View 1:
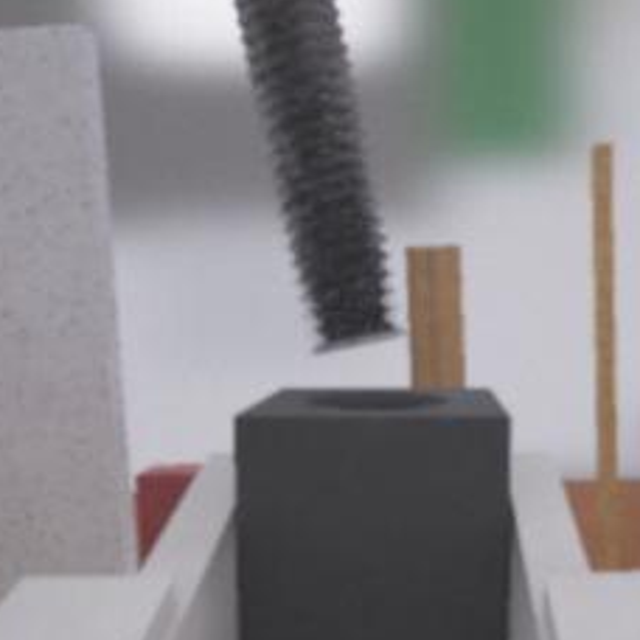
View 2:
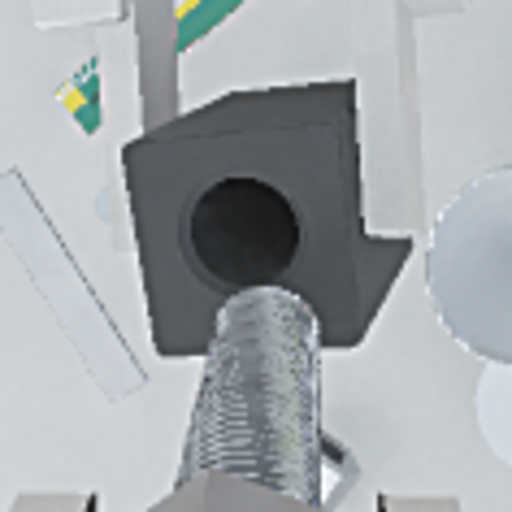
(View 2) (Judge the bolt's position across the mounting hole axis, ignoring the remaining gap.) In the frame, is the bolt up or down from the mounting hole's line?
It's down from the line in the frame.
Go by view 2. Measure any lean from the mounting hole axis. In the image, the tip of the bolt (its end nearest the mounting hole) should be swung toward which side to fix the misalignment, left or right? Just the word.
right
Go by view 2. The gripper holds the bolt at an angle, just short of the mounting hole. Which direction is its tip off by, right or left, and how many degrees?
Left, 12 degrees
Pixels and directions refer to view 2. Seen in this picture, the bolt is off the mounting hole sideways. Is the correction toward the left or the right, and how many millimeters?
Toward the left, 6.7 mm
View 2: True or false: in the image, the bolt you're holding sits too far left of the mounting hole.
False
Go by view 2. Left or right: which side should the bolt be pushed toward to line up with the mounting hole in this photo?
left
